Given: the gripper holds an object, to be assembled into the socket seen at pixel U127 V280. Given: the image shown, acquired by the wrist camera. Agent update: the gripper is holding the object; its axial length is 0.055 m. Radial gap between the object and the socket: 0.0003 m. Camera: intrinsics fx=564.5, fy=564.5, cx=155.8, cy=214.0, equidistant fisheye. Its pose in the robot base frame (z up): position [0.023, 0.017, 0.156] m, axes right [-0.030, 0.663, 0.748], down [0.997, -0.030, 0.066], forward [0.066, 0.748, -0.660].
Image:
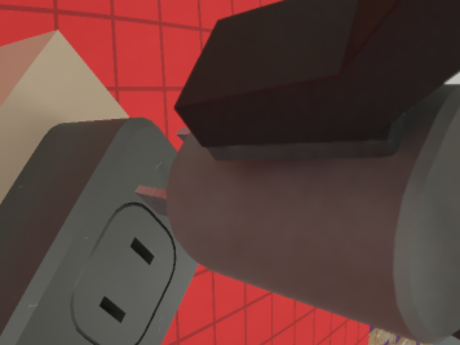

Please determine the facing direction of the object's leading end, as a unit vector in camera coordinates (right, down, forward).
[-0.55, -0.14, 0.82]

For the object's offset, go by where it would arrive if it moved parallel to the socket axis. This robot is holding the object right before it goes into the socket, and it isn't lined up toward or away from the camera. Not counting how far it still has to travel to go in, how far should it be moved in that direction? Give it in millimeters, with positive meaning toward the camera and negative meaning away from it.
-2 mm

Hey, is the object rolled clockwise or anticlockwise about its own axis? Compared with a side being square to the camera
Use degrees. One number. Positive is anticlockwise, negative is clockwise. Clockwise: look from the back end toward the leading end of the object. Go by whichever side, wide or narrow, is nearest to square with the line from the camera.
-32

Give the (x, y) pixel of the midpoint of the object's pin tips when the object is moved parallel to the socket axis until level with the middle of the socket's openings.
[131, 169]

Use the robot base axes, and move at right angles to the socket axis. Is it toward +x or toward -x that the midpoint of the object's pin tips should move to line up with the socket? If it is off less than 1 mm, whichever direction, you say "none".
+x

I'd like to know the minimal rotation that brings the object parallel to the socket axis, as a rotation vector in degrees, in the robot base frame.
[-15, -4, 0]

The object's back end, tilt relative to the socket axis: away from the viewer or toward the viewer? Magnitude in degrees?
Toward, 14°

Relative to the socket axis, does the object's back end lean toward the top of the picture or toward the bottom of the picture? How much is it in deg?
Down, 6°

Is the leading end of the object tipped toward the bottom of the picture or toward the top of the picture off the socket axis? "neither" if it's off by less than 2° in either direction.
Up

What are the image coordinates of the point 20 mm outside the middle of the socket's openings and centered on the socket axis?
[215, 297]

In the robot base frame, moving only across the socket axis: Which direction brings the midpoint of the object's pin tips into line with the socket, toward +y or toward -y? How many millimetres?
0 mm

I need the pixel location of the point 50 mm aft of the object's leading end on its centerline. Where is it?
[428, 209]

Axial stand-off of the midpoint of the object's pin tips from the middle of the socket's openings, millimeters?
9 mm

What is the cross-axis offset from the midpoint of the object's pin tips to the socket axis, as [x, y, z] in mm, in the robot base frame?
[20.5, -0.2, 0.0]

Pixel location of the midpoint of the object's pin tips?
[168, 170]

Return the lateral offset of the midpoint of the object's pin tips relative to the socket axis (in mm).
20 mm
